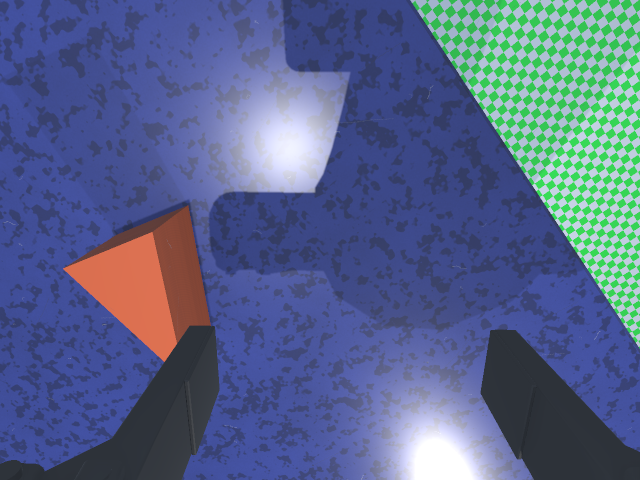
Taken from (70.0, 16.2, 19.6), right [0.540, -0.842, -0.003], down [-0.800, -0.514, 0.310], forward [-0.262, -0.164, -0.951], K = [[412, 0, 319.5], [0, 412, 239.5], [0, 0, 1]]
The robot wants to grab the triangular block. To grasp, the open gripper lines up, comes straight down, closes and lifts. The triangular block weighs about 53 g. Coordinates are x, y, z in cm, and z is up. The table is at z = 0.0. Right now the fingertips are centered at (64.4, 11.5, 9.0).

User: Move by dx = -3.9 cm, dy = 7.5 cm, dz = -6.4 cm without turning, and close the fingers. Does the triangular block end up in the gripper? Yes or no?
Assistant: Yes

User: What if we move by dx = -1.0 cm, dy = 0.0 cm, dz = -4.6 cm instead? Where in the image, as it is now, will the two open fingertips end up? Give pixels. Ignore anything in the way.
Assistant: (233, 310) and (427, 313)

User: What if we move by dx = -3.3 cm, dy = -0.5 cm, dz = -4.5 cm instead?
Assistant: (216, 358) and (404, 360)

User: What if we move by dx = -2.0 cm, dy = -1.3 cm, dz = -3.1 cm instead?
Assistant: (242, 365) and (448, 368)

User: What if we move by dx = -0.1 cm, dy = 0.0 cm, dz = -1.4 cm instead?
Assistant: (226, 336) and (466, 339)

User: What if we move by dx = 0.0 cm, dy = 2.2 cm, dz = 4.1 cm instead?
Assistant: (70, 428) and (477, 433)

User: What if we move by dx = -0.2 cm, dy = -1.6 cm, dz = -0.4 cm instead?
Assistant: (260, 380) and (513, 383)

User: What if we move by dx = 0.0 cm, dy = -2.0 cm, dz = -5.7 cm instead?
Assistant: (288, 304) and (470, 306)
